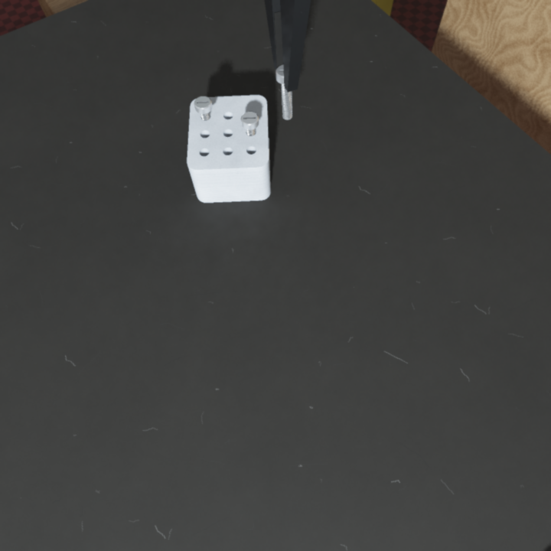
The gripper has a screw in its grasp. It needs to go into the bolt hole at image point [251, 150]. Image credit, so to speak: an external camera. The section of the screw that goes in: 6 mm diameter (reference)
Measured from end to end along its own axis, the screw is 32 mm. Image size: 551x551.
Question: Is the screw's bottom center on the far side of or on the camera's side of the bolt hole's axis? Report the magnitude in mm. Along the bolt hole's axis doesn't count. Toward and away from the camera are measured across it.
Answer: 8.0 mm to the far side
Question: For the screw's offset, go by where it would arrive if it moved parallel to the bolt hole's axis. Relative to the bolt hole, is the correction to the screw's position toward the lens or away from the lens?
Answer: Toward the lens
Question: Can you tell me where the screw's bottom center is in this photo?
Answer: (287, 116)
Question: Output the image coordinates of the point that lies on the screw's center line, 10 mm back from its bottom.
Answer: (287, 103)
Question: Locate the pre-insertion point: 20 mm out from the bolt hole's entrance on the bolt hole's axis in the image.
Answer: (249, 128)
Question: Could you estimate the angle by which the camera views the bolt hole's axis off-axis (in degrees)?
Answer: 40.5
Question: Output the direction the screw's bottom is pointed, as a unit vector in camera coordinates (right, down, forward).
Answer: [0.05, 0.49, 0.87]
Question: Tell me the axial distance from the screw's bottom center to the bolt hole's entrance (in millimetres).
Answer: 19.7
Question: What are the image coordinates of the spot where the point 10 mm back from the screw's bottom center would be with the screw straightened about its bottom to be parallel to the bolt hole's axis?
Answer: (287, 104)
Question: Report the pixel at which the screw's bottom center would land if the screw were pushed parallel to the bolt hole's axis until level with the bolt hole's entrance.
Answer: (287, 138)
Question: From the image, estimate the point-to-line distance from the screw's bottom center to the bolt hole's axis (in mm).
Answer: 25.1
